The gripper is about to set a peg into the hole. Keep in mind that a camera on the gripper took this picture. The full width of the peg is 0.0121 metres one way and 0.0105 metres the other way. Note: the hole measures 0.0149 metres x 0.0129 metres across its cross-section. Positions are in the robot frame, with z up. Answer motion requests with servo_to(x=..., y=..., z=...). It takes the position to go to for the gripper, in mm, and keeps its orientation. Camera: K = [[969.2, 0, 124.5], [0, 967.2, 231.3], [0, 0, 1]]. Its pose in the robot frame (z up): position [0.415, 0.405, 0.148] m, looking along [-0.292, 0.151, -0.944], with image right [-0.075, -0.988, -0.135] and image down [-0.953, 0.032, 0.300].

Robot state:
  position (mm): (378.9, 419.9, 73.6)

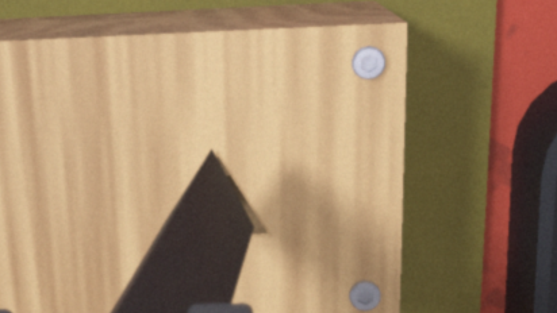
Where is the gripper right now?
(378.9, 419.9, 73.6)

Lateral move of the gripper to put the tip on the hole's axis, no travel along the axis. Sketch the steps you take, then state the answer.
Now at (378.9, 419.9, 73.6)
Move by (-8.1, 0.1, 0.0)
x: 378.9 - 8.1 = 370.8
y: 419.9 + 0.1 = 420.0
z: 73.6 + 0.0 = 73.6
So: servo_to(x=370.8, y=420.0, z=73.6)

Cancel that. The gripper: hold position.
servo_to(x=378.9, y=419.9, z=73.6)
